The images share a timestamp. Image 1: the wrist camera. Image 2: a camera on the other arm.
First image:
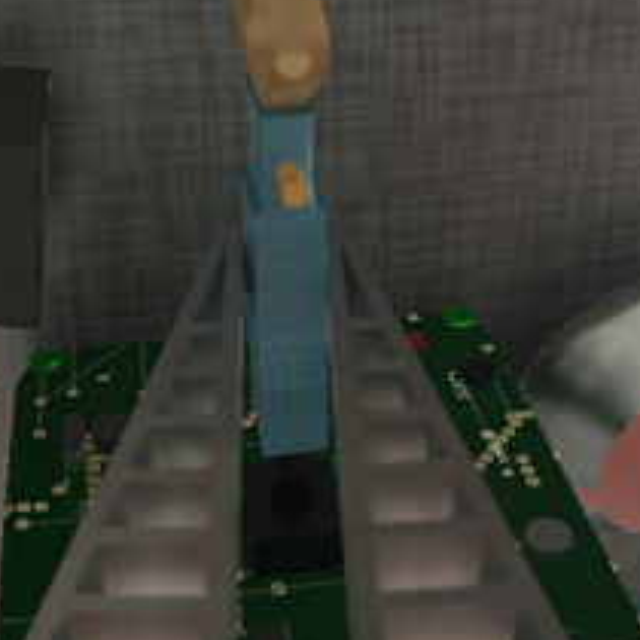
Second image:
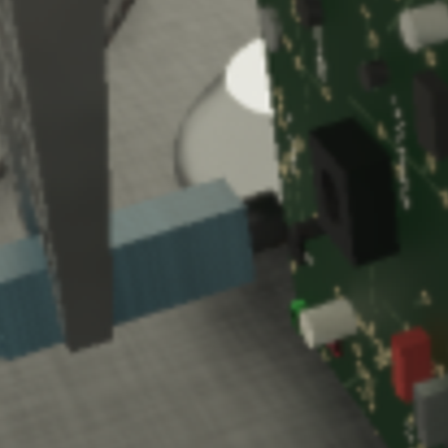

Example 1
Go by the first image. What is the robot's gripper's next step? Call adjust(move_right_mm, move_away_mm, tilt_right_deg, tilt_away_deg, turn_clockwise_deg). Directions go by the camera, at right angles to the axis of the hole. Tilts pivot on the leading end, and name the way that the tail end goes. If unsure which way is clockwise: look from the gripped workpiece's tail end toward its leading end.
adjust(0.0, -0.1, 0, 0, 0)

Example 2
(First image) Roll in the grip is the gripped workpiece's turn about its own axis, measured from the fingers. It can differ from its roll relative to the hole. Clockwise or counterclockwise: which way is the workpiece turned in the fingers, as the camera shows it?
counterclockwise

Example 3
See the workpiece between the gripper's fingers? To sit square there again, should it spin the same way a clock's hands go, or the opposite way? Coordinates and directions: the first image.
It should spin the same way as a clock's hands, by 7°.

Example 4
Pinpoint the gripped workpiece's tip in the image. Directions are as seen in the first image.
(289,456)

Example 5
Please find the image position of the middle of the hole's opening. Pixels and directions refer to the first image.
(291,499)

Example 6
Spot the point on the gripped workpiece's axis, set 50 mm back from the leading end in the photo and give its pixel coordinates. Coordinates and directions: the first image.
(279,105)

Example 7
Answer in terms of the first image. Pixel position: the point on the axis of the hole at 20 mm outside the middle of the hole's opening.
(287,382)

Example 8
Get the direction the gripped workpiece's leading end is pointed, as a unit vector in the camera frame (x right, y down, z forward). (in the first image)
[0.04, 0.93, 0.36]

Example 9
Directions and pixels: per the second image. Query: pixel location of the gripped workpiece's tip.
(279,216)

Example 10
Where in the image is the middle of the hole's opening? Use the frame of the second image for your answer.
(331,199)

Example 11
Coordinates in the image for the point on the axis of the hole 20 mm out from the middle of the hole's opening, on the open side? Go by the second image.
(192,243)

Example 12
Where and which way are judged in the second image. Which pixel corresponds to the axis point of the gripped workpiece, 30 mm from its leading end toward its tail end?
(65,284)

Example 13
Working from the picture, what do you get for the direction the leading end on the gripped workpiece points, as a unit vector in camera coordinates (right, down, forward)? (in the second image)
[0.92, -0.30, 0.24]

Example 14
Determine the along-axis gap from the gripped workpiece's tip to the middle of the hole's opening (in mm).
8 mm

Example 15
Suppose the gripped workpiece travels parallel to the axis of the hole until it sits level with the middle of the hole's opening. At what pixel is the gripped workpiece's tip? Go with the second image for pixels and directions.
(331,199)

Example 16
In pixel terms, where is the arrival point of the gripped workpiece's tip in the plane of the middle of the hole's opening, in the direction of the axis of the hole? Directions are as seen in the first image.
(290,498)
